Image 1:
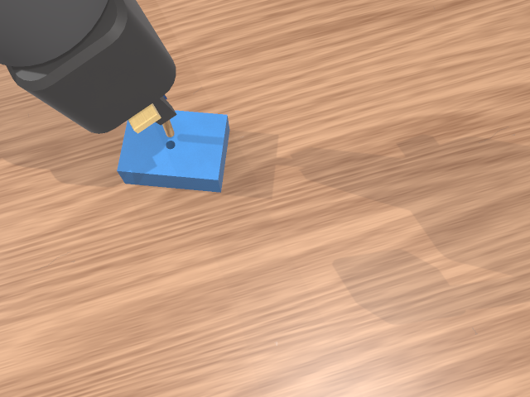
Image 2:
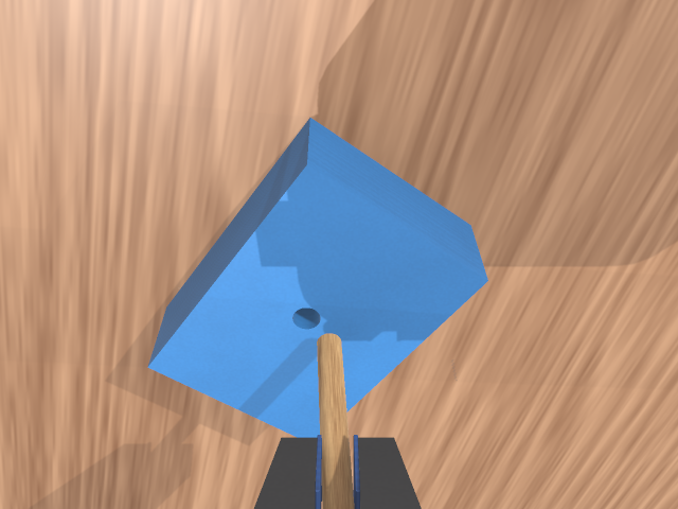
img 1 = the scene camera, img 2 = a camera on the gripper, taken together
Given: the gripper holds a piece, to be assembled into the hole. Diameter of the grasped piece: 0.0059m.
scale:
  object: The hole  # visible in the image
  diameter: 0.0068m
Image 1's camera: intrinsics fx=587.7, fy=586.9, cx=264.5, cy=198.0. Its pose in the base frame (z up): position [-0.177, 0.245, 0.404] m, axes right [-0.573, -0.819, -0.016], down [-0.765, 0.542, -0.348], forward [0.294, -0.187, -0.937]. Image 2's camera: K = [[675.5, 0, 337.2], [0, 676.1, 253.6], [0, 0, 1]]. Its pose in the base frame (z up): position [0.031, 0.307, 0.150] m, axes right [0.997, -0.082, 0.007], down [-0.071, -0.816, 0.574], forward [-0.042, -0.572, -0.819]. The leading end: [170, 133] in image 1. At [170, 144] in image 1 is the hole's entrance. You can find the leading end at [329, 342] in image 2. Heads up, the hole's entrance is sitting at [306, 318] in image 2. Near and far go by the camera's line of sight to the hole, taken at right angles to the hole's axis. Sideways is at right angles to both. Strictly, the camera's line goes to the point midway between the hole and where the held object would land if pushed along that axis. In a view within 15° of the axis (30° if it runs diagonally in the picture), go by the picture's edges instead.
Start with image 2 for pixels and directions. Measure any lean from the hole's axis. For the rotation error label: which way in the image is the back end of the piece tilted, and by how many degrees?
Right, 2.4°
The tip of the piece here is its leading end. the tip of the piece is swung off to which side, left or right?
left
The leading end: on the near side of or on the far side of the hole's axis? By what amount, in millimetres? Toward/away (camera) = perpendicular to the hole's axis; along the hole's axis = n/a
3.3 mm to the far side
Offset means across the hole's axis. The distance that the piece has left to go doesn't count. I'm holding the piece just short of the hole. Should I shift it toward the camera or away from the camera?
I should shift it toward the camera.
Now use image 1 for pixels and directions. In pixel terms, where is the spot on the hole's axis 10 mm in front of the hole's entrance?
[168, 138]
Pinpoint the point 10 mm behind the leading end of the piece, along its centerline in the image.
[167, 126]
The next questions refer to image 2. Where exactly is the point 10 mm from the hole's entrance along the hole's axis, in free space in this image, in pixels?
[305, 346]
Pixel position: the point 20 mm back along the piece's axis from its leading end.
[332, 405]
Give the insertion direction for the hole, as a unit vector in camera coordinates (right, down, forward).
[-0.01, -0.57, 0.82]
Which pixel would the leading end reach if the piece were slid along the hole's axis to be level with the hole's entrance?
[329, 329]
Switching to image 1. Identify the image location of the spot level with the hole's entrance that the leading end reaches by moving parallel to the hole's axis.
[171, 136]
